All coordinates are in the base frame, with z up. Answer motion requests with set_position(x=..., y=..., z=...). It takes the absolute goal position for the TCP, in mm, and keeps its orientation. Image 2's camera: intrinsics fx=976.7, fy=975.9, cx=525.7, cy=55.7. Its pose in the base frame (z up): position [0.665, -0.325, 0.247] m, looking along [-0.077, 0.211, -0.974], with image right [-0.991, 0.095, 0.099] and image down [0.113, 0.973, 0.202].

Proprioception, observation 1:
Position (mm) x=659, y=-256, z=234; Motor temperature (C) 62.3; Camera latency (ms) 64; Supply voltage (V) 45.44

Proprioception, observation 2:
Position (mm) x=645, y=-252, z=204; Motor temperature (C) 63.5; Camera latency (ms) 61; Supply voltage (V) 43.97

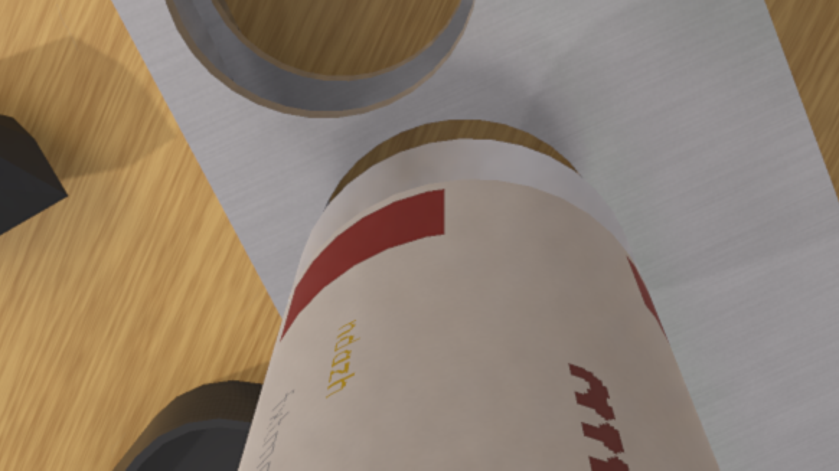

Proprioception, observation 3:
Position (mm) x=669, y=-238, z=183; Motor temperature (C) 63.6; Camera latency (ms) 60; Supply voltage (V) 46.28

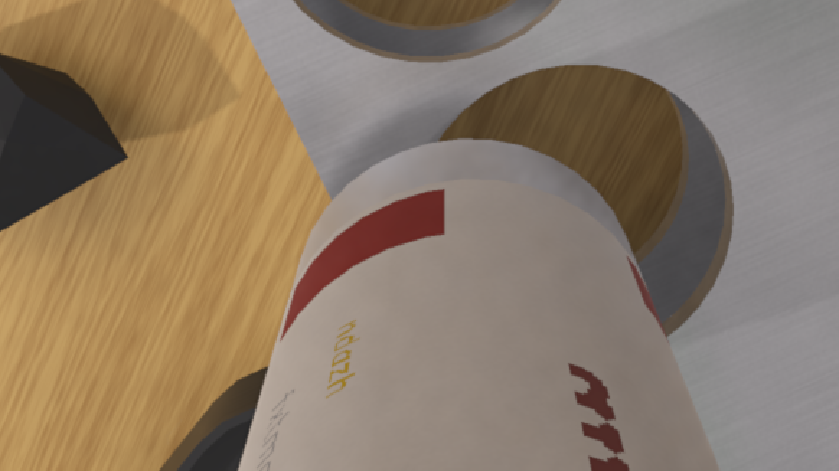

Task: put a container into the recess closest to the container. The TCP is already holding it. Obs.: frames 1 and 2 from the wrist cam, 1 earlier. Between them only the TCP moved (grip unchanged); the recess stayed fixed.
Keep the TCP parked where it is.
set_position(x=669, y=-238, z=183)
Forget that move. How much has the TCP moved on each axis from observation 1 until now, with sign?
x=10, y=18, z=-51
